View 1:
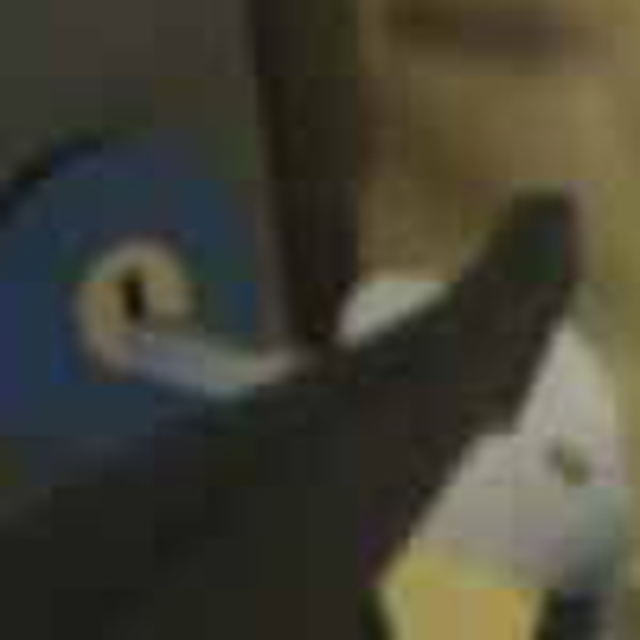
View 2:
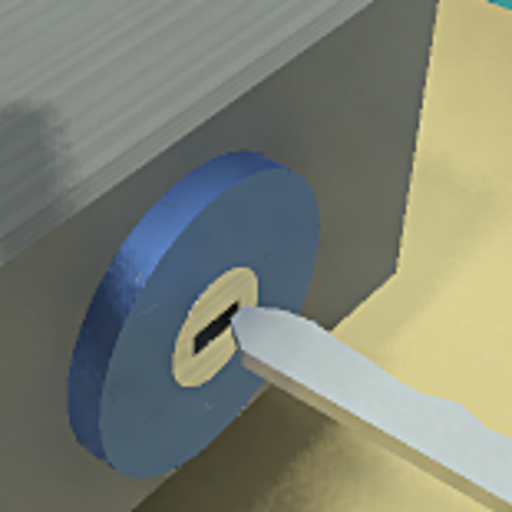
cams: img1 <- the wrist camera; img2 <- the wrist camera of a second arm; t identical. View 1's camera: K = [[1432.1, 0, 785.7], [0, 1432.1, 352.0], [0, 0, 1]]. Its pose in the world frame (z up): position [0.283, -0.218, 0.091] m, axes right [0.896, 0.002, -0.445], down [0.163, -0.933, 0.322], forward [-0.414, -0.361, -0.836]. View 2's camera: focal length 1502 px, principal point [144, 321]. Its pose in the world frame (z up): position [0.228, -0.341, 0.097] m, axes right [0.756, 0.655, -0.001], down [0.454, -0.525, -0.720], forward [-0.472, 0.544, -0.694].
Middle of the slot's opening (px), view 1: [135, 305]
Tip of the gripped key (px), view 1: [127, 336]
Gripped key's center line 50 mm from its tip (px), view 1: [567, 449]
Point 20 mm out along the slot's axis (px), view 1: [292, 338]
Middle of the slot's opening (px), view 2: [216, 327]
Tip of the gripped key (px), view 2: [237, 320]
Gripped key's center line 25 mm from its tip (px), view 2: [486, 460]
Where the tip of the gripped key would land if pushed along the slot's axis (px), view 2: [208, 303]
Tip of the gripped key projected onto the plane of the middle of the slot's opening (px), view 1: [103, 331]
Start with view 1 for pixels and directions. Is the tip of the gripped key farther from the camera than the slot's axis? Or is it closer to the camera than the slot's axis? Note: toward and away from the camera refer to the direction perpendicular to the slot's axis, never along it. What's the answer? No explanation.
Closer
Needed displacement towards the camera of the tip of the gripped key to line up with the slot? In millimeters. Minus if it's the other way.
-2.8
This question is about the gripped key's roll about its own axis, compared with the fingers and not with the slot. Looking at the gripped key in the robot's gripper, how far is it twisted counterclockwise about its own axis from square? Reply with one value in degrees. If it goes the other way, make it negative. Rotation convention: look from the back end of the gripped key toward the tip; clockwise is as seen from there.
+7.0
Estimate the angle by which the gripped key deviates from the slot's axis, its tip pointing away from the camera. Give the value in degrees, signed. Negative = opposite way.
+1.2
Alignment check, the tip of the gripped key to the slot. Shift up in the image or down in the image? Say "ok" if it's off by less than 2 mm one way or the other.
Up
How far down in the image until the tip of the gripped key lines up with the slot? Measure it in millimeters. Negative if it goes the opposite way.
-3.0
